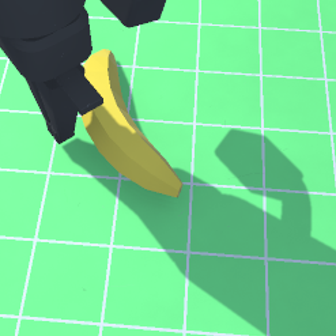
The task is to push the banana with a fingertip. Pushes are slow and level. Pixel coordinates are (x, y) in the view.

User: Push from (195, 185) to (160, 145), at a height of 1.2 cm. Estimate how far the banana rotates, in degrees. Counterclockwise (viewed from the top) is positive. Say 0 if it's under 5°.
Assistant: 0
